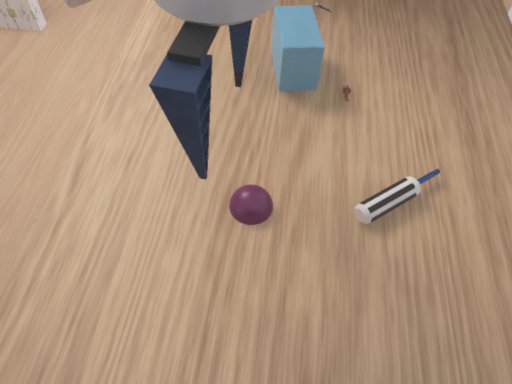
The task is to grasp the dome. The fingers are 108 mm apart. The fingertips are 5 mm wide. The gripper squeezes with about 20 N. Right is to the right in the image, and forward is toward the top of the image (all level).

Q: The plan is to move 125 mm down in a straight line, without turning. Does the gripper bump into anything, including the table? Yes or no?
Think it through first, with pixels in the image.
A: Path of the gripper's tip: (222, 127) to (225, 207)
Height above the table: 118 mm to -7 mm
After 119 mm, a finger hits the table at (240, 167).
Answer: Yes
